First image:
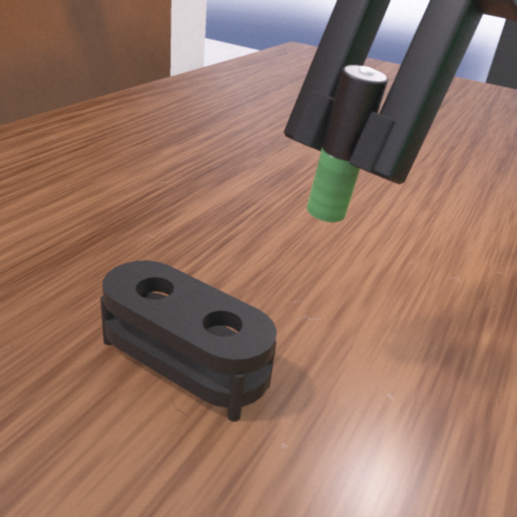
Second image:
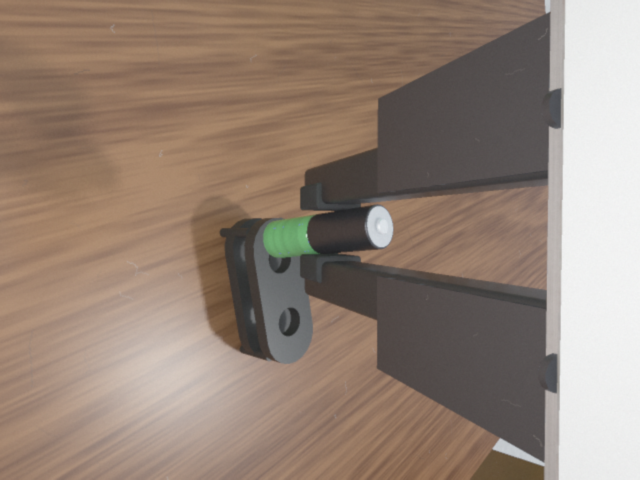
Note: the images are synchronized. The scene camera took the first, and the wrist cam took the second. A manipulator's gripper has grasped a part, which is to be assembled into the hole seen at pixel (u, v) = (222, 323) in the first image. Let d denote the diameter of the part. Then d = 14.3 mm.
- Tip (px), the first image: (325, 212)
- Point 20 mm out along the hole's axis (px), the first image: (226, 278)
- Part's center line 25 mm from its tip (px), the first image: (344, 148)
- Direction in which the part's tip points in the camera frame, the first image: [-0.17, 0.79, 0.59]
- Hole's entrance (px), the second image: (280, 258)
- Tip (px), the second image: (277, 239)
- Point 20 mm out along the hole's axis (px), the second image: (308, 260)
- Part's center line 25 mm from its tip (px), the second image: (323, 233)
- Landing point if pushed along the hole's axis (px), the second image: (218, 237)
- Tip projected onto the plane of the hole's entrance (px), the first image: (309, 300)
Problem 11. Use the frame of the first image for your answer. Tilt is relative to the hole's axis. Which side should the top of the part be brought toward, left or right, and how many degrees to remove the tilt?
Left, 5°
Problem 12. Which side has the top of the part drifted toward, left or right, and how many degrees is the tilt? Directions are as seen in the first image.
Right, 5°
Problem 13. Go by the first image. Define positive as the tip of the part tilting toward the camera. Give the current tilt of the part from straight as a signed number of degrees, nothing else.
-3
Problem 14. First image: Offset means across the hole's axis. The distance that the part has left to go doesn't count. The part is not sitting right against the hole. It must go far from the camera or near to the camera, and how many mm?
Near to the camera, by 21 mm.
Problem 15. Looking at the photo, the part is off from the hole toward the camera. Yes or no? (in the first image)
No
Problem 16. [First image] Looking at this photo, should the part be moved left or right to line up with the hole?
It should be moved left.
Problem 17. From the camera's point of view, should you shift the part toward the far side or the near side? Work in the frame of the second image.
The far side
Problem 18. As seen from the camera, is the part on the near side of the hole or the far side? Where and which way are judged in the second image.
near
